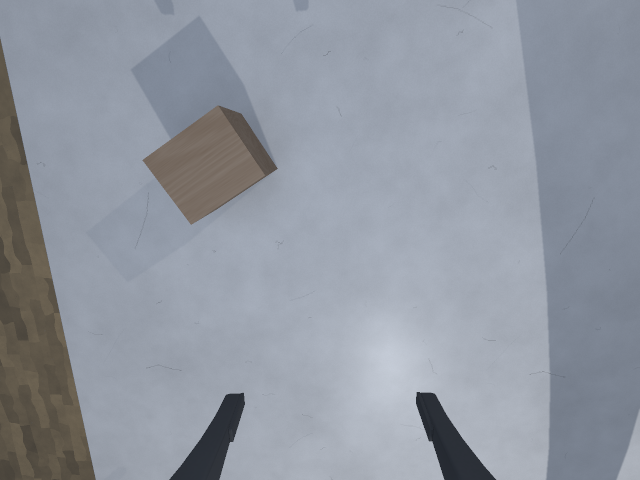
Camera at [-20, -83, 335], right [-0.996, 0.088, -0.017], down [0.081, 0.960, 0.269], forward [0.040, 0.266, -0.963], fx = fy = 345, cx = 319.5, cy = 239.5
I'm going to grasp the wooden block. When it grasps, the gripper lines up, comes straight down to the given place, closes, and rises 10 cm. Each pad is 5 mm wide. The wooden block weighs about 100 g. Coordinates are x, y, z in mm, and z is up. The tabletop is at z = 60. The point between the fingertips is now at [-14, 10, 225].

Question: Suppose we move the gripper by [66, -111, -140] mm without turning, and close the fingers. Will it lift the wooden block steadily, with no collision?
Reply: No.

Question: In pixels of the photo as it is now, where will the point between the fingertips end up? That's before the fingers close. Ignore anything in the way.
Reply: [219, 126]

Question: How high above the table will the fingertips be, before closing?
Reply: 26 mm
